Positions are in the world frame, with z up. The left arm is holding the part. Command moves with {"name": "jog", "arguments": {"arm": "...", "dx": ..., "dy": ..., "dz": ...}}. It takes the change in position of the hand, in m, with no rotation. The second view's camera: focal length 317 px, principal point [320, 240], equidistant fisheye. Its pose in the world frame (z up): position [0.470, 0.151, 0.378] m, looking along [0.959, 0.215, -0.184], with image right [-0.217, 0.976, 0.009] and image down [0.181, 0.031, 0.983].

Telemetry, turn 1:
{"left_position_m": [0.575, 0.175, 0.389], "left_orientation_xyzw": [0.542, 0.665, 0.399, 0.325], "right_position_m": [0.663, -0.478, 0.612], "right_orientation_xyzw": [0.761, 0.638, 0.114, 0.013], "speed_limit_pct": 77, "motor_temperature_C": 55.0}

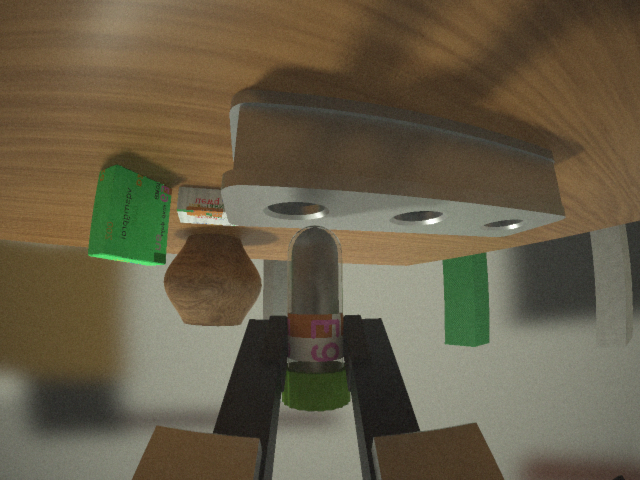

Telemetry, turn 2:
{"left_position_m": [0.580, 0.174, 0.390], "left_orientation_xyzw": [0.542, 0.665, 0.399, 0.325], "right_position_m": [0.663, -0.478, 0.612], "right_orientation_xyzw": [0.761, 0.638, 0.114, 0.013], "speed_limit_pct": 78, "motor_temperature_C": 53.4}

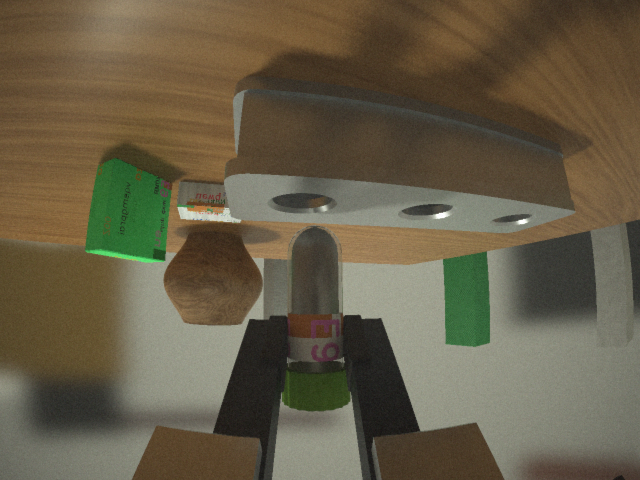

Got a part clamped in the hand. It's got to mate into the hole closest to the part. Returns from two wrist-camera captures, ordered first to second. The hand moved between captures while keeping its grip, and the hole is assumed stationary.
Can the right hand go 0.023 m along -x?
{"name": "jog", "arguments": {"arm": "right", "dx": -0.023, "dy": 0.000, "dz": 0.000}}
